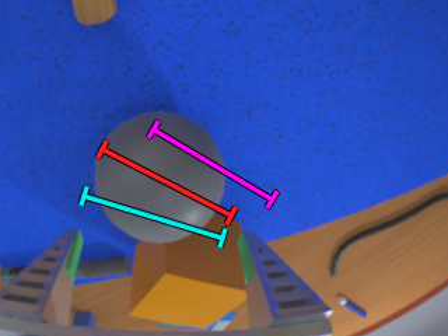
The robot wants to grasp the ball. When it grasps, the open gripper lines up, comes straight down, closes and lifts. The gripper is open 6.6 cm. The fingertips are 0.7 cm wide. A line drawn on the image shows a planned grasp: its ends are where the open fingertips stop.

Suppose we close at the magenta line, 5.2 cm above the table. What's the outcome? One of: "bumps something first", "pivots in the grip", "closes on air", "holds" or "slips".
closes on air
